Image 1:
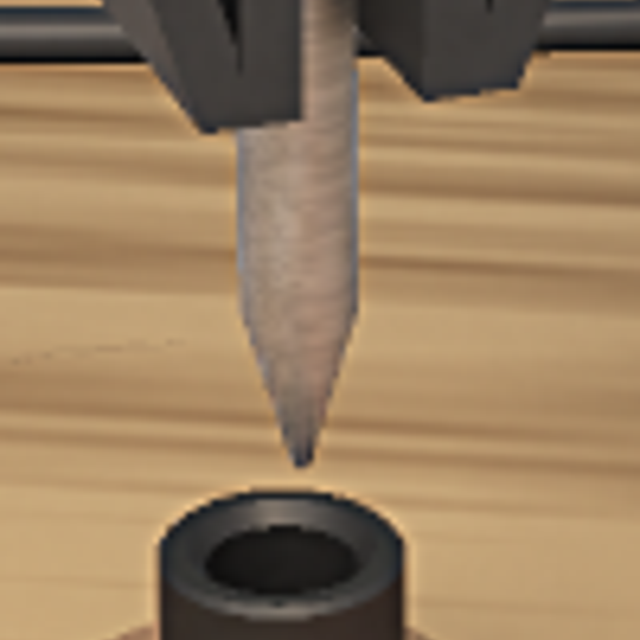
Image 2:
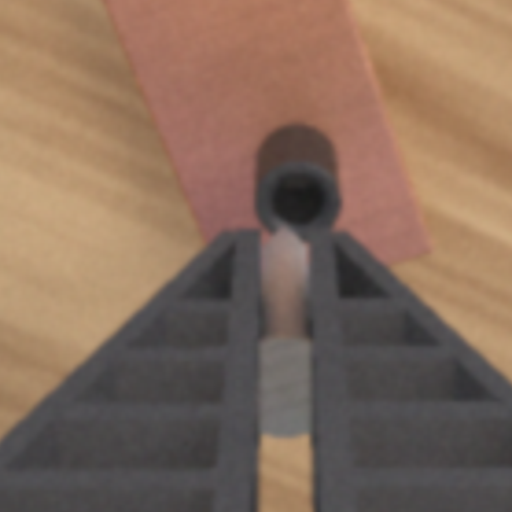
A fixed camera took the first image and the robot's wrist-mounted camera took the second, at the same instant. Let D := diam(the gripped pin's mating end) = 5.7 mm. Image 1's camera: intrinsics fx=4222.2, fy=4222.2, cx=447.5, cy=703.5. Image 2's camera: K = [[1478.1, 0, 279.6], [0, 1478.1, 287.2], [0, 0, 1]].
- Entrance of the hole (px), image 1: (281, 546)
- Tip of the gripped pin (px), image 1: (301, 464)
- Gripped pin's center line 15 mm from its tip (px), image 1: (296, 182)
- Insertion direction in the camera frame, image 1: [0.00, 0.84, 0.54]
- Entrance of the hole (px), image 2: (297, 204)
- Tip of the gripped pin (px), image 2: (284, 228)
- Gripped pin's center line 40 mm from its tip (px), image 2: (285, 368)
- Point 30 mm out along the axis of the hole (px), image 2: (300, 299)
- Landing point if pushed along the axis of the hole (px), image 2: (284, 219)
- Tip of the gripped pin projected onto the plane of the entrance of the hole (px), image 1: (302, 517)

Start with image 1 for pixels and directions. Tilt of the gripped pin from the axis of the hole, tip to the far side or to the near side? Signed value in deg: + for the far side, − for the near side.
0

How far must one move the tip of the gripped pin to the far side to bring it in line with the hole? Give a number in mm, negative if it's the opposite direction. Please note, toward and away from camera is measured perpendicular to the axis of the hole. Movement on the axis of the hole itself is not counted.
-3

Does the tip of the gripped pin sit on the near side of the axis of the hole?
No
